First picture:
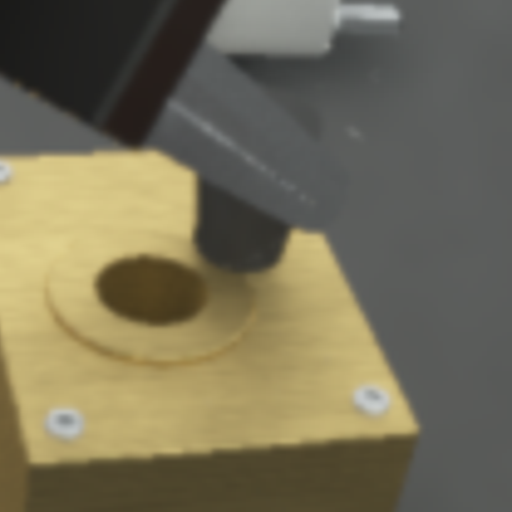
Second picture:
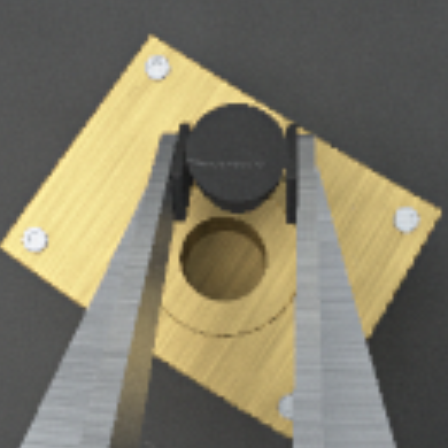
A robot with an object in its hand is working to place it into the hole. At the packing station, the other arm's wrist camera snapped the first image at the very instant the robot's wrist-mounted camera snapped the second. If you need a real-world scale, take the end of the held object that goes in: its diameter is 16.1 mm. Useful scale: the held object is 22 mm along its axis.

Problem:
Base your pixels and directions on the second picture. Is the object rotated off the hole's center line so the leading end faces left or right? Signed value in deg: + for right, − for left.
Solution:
0
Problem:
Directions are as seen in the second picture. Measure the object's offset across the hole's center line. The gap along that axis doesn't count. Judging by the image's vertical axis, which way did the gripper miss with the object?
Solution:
Up
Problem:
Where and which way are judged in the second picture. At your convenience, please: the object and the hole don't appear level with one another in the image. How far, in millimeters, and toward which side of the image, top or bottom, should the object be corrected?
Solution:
Toward the bottom, 15.2 mm
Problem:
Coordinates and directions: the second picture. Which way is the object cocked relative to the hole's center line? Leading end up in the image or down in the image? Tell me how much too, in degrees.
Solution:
1° down
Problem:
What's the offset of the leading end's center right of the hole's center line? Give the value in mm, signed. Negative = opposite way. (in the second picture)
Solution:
2.4
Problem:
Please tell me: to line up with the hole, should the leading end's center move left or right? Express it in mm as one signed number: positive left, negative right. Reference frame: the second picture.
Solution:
2.4
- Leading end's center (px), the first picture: [238, 245]
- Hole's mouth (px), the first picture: [151, 289]
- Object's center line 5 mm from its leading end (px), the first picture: [243, 218]
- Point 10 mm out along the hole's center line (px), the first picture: [159, 233]
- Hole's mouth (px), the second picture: [223, 258]
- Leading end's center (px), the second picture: [237, 178]
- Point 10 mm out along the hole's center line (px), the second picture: [222, 253]
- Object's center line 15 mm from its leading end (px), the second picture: [237, 161]
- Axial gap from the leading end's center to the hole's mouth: 2.5 mm
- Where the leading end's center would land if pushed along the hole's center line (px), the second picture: [237, 181]
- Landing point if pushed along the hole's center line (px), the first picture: [236, 259]
